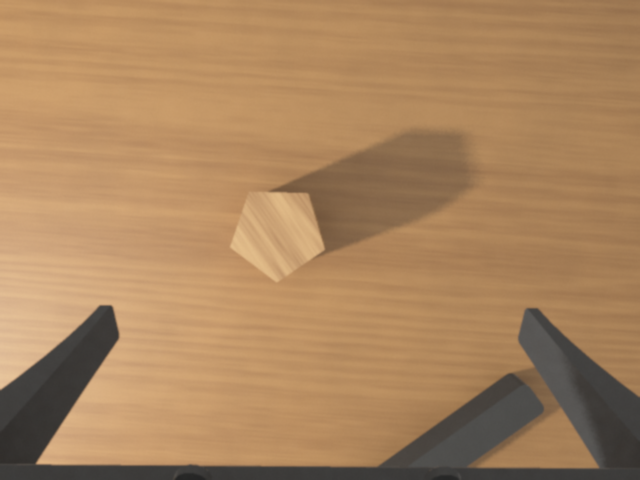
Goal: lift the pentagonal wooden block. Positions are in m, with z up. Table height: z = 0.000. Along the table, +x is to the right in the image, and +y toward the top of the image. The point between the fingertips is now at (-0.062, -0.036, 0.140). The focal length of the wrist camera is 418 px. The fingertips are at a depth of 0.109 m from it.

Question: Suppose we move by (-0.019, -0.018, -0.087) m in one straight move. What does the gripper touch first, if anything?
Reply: Nothing
